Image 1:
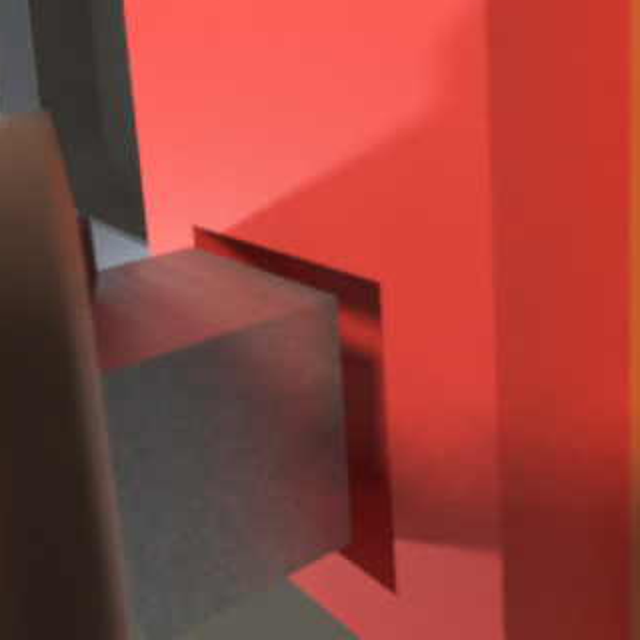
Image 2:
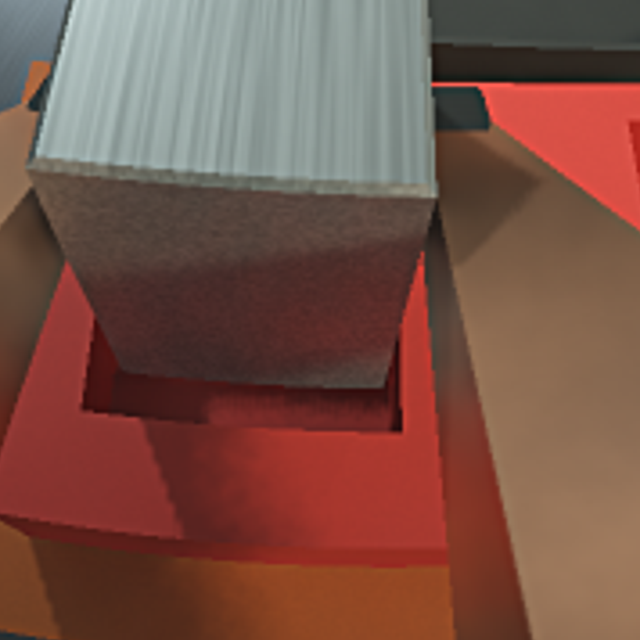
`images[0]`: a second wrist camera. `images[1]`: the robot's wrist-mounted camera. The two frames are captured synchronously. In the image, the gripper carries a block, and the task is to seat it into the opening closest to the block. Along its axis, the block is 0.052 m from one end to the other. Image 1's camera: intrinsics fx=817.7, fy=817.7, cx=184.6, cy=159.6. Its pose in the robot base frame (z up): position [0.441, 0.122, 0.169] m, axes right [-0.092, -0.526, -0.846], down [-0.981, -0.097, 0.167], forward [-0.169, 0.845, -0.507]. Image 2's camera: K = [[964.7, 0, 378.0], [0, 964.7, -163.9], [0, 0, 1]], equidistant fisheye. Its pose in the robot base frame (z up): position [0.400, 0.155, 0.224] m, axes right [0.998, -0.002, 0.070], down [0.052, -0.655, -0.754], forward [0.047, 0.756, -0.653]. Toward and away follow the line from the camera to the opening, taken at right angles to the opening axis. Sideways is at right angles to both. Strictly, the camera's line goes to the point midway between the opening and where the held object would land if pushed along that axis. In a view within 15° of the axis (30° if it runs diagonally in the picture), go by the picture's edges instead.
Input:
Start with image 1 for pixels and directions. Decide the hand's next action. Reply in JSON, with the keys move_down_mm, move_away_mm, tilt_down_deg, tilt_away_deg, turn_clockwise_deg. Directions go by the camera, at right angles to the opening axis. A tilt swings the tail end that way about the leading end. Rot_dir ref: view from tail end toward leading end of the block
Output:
{"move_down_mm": 1.8, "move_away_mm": -0.6, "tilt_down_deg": 0, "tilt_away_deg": 0, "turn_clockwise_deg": 0}
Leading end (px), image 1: [268, 378]
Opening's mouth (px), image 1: [282, 388]
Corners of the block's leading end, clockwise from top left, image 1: [198, 251], [337, 299], [351, 531], [215, 438]
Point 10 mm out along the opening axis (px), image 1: [218, 413]
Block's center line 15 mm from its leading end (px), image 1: [169, 415]
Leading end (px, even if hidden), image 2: [259, 272]
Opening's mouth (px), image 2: [249, 285]
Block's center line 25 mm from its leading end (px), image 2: [253, 178]
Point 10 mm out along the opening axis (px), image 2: [245, 253]
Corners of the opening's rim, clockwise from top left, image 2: [122, 148], [398, 164], [402, 432], [80, 410]
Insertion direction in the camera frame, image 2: [-0.07, 0.75, 0.65]
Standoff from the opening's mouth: 1.1 mm
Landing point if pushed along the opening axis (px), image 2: [260, 275]
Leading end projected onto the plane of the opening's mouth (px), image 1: [274, 375]
